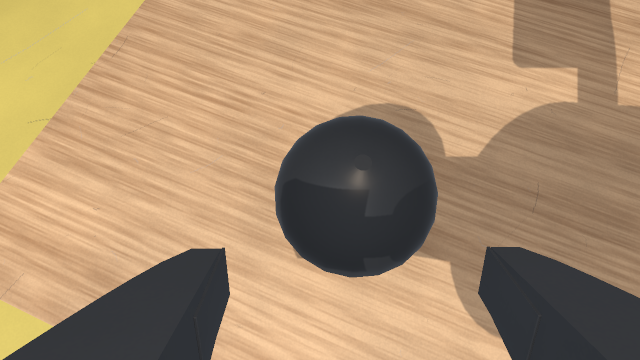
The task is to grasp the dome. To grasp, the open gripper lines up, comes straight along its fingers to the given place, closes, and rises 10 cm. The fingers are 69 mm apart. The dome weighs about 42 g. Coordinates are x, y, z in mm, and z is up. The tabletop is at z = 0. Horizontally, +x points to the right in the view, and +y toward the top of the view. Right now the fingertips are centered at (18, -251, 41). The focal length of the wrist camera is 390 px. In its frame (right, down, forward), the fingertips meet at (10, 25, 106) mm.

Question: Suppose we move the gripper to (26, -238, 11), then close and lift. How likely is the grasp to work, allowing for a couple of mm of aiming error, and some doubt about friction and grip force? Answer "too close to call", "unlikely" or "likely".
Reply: unlikely

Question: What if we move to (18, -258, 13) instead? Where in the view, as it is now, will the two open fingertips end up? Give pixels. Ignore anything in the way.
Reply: (243, 309) and (452, 308)

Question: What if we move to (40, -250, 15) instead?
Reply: (310, 283) and (516, 282)

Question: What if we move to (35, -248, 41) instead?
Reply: (289, 262) and (540, 261)

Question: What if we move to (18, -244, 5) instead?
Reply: (250, 268) and (440, 268)
